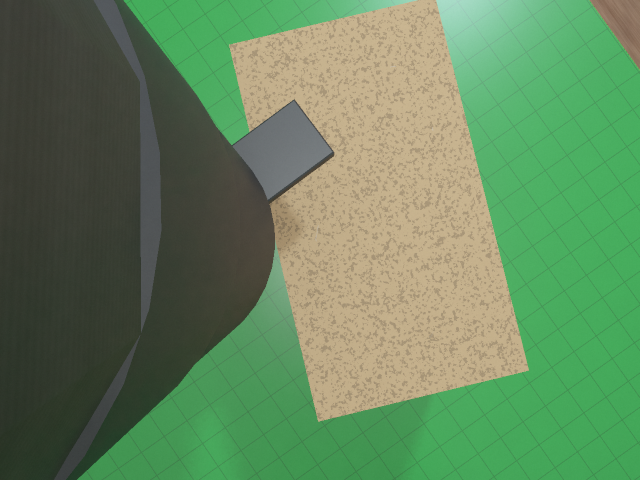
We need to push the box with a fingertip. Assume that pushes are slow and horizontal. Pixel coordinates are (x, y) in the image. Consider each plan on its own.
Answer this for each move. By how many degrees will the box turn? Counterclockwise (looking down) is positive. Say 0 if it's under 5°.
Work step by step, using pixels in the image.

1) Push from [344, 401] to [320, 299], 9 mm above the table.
Center of mass: [365, 216]
Looking along the push, its line passes 30 mm left of the center of mass.
Pushing on the left turns it clockwise.
Answer: -6

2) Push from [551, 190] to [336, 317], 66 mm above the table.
Center of mass: [365, 216]
Looking along the push, its line passes 30 mm left of the center of mass.
Pushing on the left turns it clockwise.
Answer: -45
